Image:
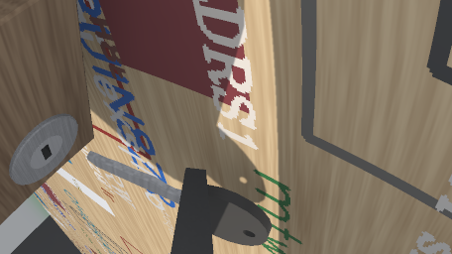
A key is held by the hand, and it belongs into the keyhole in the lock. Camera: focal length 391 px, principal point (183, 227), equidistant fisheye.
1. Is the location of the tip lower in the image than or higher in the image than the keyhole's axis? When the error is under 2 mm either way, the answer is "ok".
higher
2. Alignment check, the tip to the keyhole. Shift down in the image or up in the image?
down
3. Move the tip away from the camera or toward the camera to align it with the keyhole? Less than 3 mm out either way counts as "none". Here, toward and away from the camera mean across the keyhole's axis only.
toward
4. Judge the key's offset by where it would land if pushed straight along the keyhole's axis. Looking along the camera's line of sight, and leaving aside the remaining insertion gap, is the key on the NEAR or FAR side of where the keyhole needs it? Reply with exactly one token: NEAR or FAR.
FAR
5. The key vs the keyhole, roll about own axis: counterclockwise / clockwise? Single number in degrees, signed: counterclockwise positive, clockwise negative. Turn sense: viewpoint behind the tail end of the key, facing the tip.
-1.0
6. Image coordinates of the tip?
(88, 155)
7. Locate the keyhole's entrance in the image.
(46, 152)
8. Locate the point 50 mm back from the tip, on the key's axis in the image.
(237, 222)
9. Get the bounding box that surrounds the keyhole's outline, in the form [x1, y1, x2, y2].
[40, 143, 52, 160]
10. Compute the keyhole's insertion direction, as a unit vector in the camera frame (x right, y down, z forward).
[-0.74, -0.67, 0.09]
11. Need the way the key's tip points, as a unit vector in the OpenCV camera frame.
[-0.90, -0.42, 0.07]
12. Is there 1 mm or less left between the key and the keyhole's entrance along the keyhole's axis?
no
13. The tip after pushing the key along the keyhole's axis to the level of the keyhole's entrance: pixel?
(71, 138)
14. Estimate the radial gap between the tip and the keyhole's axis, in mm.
10.3 mm
